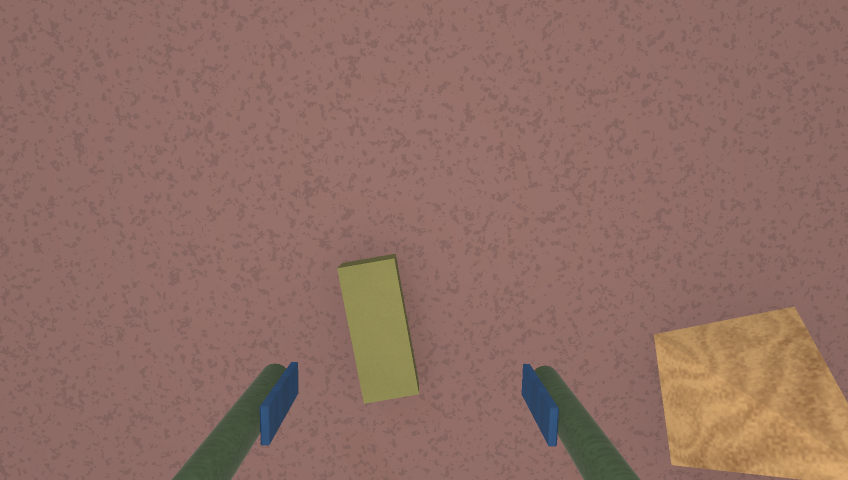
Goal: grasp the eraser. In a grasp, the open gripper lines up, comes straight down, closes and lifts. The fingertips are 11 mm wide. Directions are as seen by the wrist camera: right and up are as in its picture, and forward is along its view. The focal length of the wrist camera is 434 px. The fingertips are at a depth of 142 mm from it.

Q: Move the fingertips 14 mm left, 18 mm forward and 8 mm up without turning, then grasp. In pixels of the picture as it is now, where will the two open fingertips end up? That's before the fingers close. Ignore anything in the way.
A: (274, 340) and (472, 342)

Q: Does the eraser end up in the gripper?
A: Yes

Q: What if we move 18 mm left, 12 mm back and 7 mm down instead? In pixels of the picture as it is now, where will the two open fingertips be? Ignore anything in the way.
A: (225, 412) and (469, 413)

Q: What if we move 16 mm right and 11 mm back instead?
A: (343, 388) and (583, 390)

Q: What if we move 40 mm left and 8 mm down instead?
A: (176, 403) and (401, 404)

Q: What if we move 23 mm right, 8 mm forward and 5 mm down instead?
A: (371, 383) and (582, 384)
